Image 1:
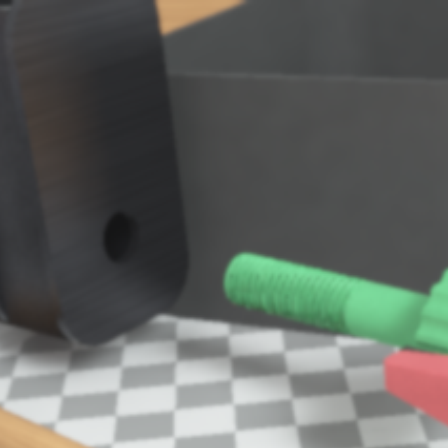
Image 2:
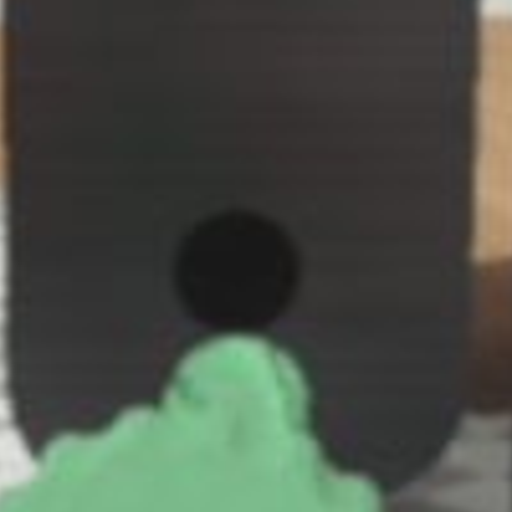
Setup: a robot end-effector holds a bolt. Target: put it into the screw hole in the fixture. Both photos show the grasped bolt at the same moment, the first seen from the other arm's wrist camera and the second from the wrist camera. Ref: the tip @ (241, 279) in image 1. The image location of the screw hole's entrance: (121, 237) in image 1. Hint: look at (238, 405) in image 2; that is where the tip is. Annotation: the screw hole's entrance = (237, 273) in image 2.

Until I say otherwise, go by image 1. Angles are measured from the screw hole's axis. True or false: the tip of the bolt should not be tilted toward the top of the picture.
True
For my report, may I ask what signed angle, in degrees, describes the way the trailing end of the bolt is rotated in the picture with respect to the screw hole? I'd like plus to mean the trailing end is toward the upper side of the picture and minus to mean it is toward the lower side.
-1.9°
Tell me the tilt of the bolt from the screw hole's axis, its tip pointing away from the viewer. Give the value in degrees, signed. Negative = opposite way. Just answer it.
4.5
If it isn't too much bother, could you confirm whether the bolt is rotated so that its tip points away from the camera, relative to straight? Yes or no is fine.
Yes
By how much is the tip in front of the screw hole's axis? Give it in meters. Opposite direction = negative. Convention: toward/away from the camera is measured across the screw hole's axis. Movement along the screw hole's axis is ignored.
0.000
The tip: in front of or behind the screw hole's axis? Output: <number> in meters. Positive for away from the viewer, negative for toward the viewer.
0.000
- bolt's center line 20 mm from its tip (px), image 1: (322, 299)
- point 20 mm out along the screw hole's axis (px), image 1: (196, 252)
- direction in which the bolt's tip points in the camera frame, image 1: [-0.76, -0.29, 0.58]
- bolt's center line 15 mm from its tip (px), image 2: (226, 461)
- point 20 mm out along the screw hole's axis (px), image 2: (247, 324)
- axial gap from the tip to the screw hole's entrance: 0.032 m
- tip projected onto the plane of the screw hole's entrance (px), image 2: (224, 312)
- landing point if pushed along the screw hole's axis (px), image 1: (120, 254)
